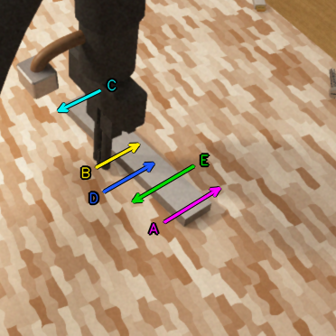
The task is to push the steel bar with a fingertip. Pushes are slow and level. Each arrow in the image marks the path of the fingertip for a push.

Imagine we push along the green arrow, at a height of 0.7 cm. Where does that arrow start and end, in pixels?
From (193, 166) to (133, 201)

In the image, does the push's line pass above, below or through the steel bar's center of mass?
Below it

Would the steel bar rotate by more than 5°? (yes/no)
yes
